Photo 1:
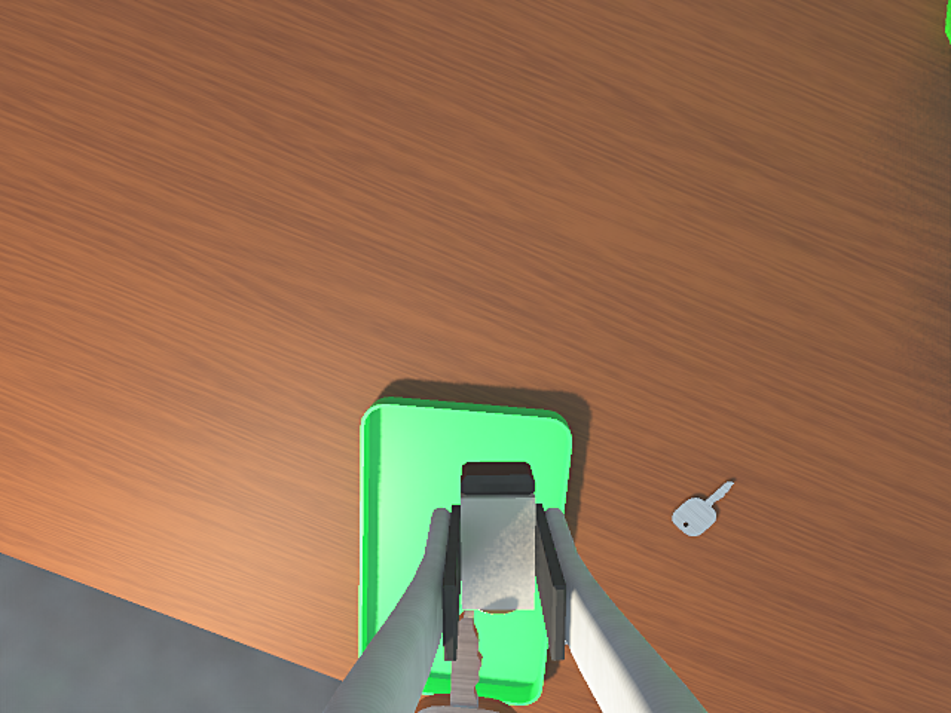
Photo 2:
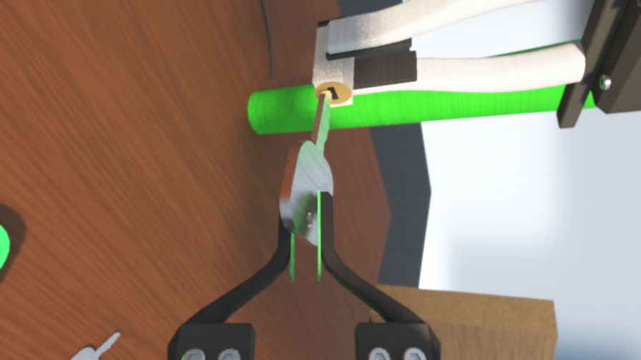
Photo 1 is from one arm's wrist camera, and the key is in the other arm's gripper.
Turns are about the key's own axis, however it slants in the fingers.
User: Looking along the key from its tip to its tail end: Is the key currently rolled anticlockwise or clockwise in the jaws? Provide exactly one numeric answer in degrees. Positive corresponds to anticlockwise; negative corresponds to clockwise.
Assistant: -22

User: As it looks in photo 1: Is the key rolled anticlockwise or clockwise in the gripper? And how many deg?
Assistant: clockwise, 22°

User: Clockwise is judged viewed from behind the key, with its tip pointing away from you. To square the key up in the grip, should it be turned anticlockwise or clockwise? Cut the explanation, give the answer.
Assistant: clockwise

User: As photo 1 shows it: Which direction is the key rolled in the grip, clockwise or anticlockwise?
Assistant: clockwise
